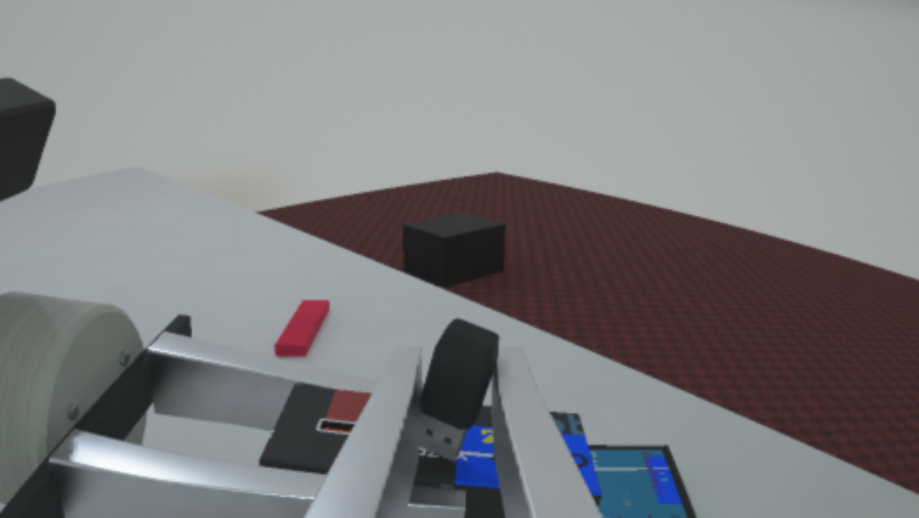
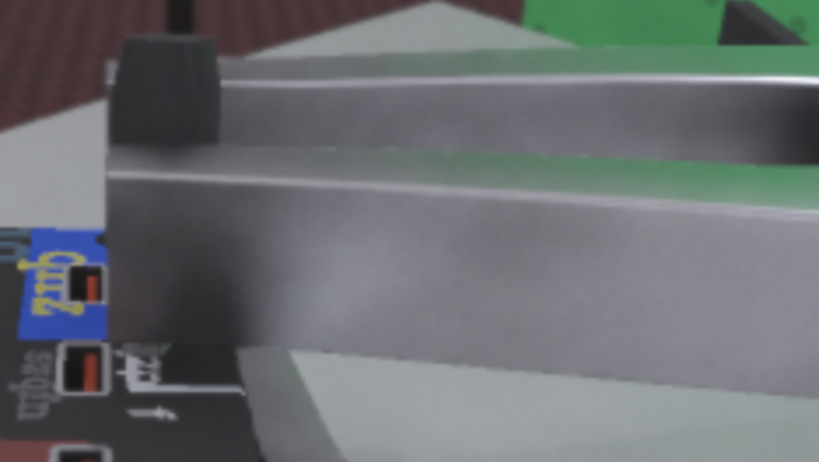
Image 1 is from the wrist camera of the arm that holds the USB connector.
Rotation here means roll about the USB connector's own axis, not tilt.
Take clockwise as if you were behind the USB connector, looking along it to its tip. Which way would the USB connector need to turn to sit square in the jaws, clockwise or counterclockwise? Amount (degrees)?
counterclockwise, 20°
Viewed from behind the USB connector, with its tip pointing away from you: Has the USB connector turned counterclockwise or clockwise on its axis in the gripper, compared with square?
clockwise
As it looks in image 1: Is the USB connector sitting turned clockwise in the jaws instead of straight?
yes
